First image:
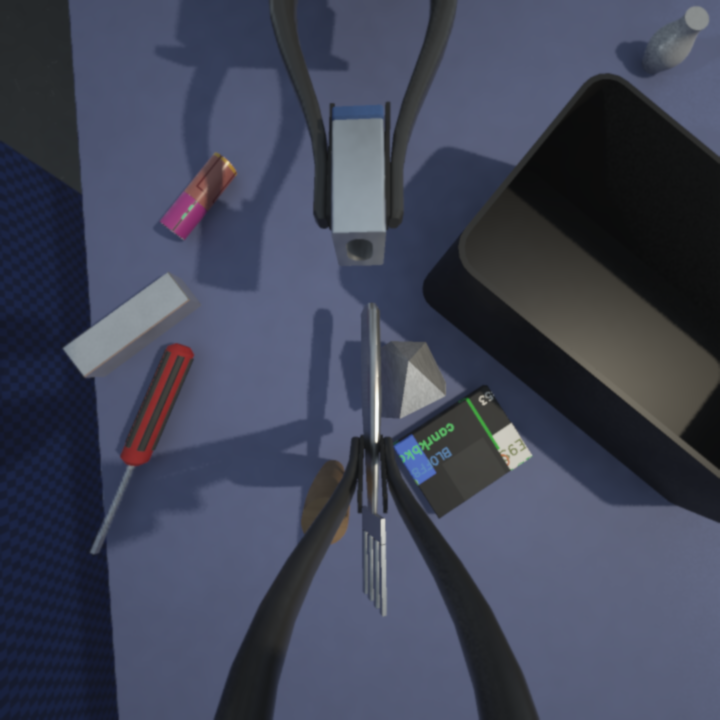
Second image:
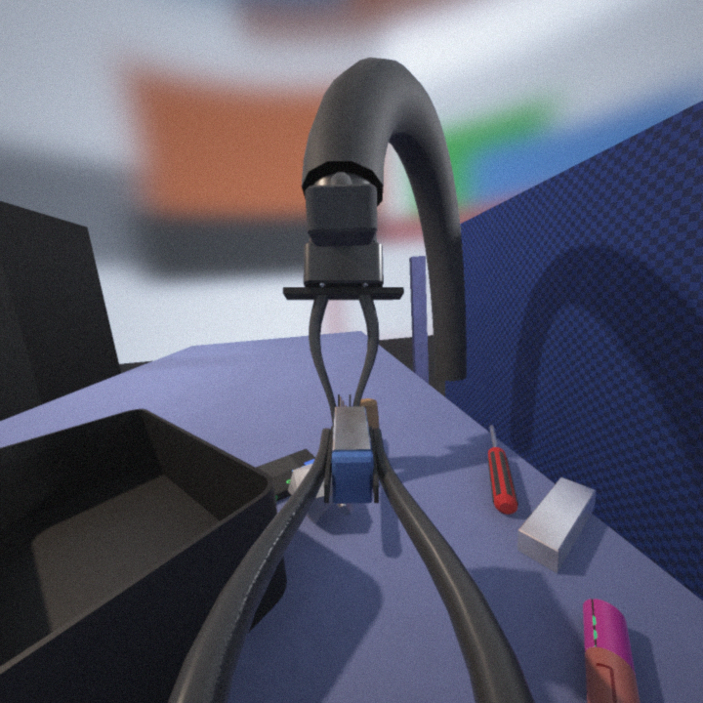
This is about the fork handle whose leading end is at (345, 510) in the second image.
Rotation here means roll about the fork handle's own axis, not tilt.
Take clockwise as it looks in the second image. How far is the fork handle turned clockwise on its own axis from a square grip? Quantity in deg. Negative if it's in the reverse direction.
-28.1
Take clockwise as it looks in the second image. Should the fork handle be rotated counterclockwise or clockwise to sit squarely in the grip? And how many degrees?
Clockwise, 28.1°
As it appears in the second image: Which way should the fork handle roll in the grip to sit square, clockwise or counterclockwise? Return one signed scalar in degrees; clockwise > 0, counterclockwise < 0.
28.1
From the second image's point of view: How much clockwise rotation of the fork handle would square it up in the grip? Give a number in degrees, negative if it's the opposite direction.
28.1
